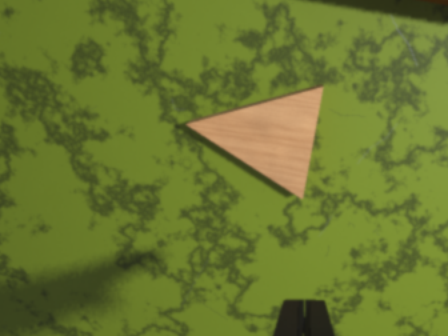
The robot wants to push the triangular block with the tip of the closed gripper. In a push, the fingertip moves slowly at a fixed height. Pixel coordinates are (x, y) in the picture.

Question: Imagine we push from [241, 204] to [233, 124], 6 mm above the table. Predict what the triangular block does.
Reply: It slides, and turns clockwise by about 30° (seen from above).
